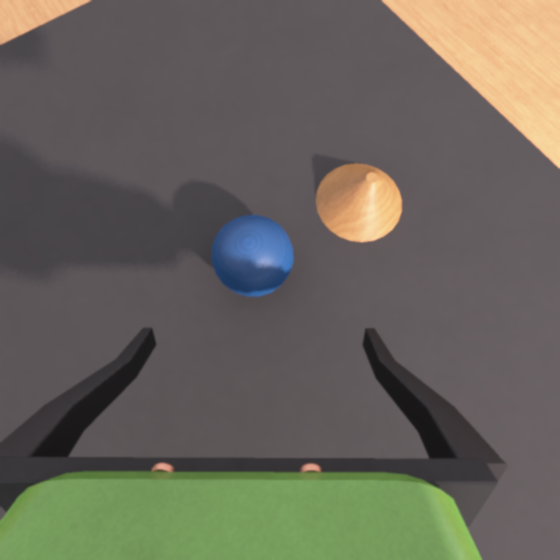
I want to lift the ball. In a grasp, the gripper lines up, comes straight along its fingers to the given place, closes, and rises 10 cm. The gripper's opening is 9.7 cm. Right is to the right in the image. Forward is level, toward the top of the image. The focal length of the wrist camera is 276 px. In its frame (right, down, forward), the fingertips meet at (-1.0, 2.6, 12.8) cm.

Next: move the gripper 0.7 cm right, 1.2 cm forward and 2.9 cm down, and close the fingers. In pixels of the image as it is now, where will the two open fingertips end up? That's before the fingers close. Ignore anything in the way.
(191, 315) and (360, 316)

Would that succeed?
No

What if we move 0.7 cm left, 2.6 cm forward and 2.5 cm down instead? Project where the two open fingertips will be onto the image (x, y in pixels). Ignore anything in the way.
(165, 291) and (335, 292)

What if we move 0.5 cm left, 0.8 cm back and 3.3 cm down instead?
(169, 351) and (338, 352)
